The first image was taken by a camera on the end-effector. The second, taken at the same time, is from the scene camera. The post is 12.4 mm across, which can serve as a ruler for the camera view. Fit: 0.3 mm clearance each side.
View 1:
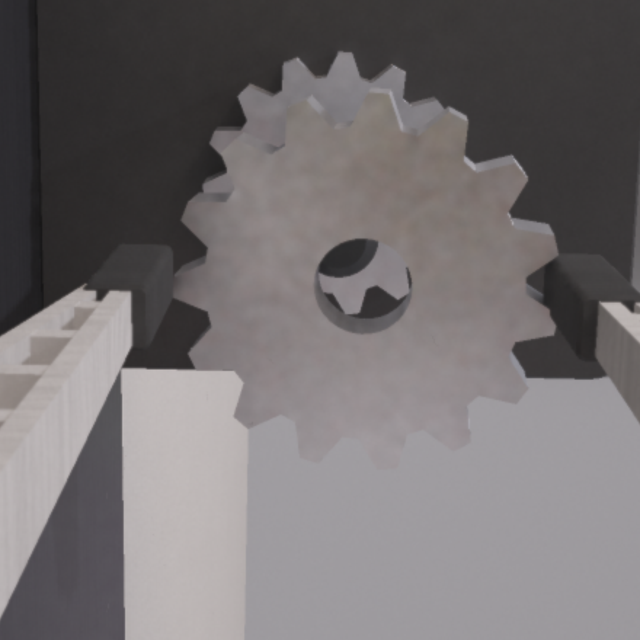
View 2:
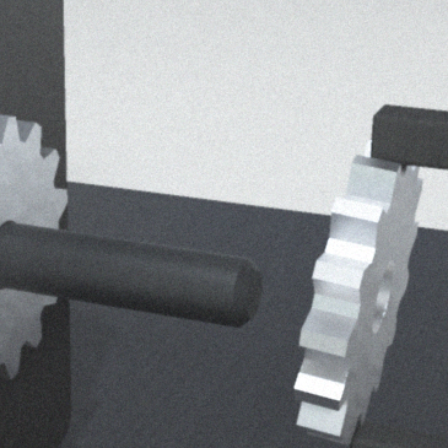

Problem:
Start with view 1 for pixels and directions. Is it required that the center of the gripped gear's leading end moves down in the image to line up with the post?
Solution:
No

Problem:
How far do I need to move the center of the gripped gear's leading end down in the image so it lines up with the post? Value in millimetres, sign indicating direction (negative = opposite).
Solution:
-1

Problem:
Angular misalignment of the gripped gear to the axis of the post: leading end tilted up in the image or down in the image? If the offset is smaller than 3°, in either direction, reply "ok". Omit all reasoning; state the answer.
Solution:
ok

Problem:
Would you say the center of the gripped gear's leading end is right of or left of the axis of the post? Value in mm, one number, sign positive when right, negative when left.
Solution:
4

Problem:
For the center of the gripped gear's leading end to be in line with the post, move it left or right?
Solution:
Left

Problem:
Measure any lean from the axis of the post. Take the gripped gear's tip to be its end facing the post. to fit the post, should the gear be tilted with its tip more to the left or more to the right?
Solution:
left

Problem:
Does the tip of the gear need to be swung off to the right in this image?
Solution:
No.
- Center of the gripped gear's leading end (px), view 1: (365,273)
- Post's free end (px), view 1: (338,241)
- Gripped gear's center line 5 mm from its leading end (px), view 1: (363,282)
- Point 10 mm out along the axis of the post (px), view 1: (339,256)
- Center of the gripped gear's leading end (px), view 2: (342,286)
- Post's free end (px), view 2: (254,294)
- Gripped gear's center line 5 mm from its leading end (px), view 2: (370,293)
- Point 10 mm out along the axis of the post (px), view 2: (309,303)
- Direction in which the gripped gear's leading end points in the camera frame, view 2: [-0.94, -0.22, 0.27]
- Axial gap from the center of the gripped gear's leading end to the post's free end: 15 mm
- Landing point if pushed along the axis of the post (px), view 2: (257,273)
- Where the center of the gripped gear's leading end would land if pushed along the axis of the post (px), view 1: (362,248)
